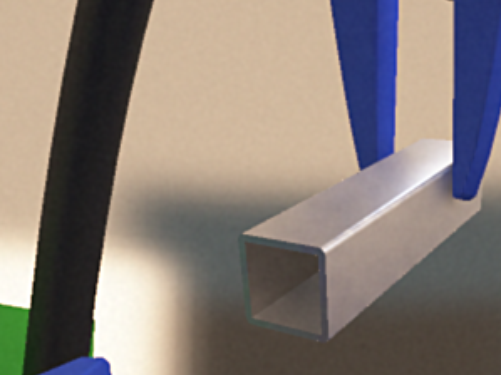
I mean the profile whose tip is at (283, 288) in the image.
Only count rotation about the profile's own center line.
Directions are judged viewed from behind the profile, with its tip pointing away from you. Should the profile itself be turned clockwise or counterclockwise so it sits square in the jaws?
clockwise
